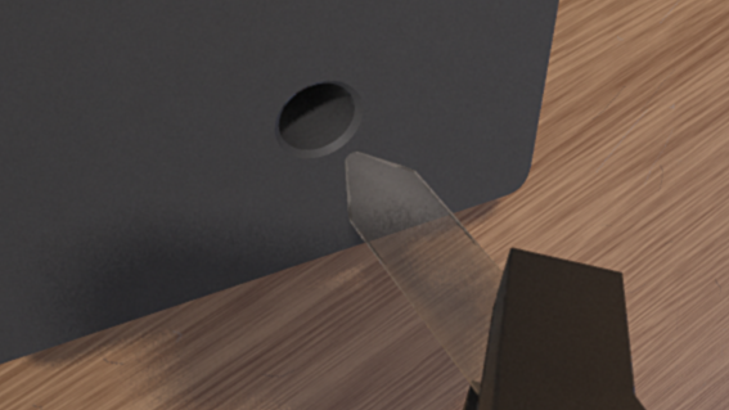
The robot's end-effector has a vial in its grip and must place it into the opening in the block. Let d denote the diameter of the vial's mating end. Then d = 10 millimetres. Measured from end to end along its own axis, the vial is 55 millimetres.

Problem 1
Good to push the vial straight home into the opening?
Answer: Yes. It's lined up and straight, so push it straight in.
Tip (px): (354, 159)
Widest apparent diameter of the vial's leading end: 20 px
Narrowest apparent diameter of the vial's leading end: 14 px
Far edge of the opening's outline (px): (338, 143)
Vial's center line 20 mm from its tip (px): (431, 255)
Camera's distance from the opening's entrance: 11.9 cm
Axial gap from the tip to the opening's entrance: 9.8 mm
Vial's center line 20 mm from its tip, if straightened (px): (431, 255)
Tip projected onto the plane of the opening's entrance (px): (322, 120)
